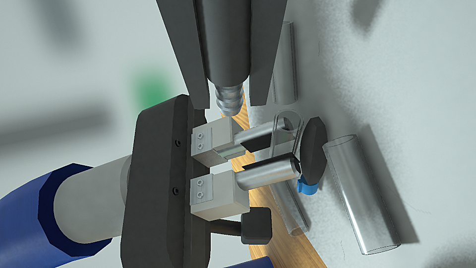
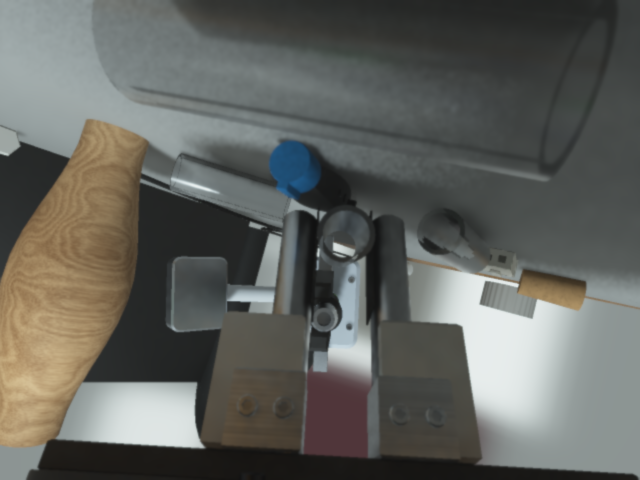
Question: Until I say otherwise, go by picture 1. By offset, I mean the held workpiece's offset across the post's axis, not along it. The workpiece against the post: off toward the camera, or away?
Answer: away

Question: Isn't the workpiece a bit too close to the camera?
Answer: No

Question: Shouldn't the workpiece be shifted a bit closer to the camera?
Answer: Yes

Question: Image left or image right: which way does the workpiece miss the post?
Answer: Image right
